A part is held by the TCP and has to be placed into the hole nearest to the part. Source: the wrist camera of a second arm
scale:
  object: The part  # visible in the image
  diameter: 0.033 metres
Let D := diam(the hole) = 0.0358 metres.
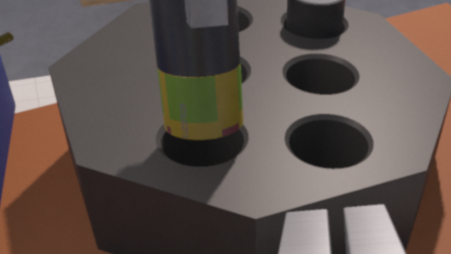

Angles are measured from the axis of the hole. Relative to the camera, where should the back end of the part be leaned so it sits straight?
Toward the camera
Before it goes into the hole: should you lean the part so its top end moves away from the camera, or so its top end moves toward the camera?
toward
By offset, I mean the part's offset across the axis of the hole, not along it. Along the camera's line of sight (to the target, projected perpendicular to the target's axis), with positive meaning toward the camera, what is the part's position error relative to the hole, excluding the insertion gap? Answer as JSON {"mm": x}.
{"mm": 2}
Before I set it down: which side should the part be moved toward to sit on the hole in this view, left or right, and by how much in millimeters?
Left, 1 millimeter
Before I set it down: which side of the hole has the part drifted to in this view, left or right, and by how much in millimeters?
Right, 1 millimeter
